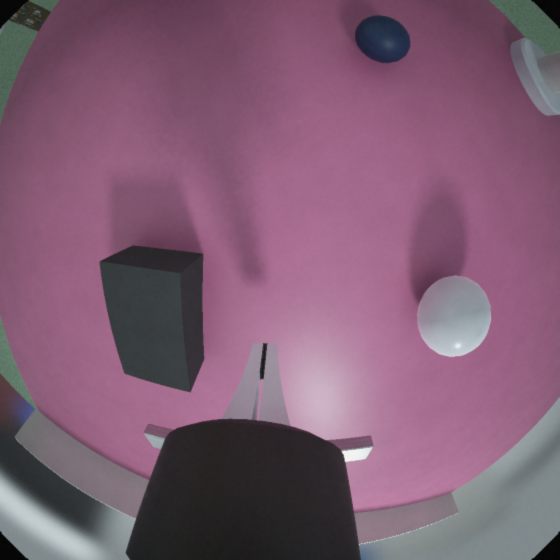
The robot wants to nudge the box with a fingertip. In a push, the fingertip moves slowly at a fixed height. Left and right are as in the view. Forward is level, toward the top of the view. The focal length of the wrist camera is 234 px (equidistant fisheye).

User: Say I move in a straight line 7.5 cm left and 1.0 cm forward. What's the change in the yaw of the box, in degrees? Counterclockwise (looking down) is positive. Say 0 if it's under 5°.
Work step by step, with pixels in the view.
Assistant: The push goes from (265, 346) to (154, 326).
In the view, it goes mostly left.
The center of mass is at (157, 319). Projected to the push's height, it's at (152, 325).
The push's line passes through the center of mass.
Pushing left, through the center of mass, slides it with almost no turn.
Answer: 0
